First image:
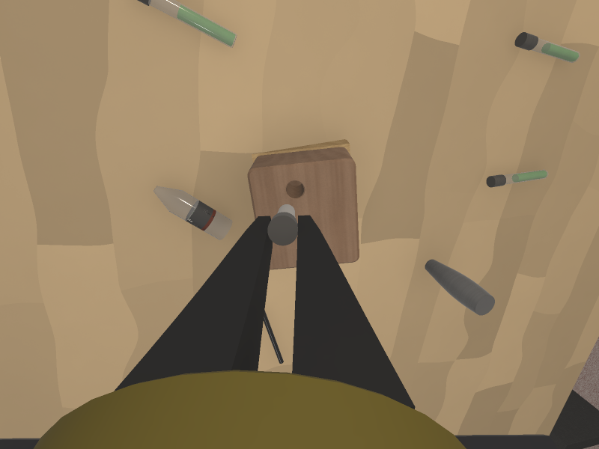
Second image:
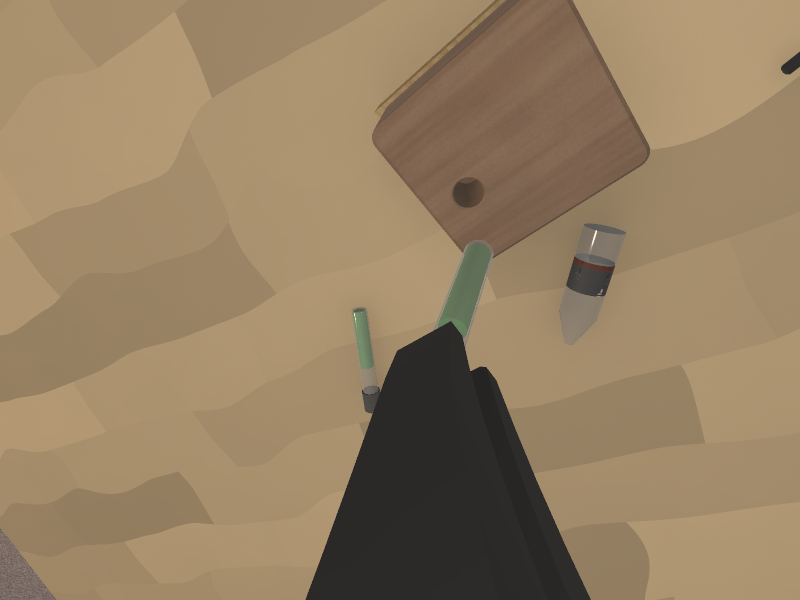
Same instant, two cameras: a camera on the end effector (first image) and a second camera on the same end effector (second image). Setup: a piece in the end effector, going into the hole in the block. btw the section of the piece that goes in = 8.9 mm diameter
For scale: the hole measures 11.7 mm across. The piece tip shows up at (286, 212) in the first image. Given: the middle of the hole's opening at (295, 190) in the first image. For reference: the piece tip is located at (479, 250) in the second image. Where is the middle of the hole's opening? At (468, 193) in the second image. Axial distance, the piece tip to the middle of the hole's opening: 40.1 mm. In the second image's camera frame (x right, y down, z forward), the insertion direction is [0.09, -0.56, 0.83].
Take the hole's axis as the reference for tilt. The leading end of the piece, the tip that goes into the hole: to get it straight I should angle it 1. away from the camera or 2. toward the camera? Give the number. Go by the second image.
1

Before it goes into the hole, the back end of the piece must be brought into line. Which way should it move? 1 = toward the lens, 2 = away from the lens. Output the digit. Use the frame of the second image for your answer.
1

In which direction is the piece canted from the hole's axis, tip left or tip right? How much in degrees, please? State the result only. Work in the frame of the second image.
15° right

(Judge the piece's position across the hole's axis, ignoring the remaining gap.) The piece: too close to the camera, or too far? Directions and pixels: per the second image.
Too far

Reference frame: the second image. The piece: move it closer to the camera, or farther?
Closer
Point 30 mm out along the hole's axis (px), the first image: (294, 206)
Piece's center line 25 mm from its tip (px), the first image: (285, 217)
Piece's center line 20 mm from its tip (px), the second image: (465, 291)
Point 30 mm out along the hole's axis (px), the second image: (472, 227)
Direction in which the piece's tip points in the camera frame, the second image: [0.32, -0.63, 0.71]
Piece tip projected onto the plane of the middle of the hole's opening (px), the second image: (473, 201)
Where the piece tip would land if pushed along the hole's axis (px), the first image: (289, 189)

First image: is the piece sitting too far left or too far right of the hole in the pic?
too far left

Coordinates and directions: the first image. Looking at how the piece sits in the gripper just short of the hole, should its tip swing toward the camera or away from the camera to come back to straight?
Its tip should swing 16° toward the camera.

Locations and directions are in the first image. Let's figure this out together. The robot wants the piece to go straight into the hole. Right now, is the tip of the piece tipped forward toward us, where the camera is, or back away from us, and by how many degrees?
Back away from us, 16 degrees.
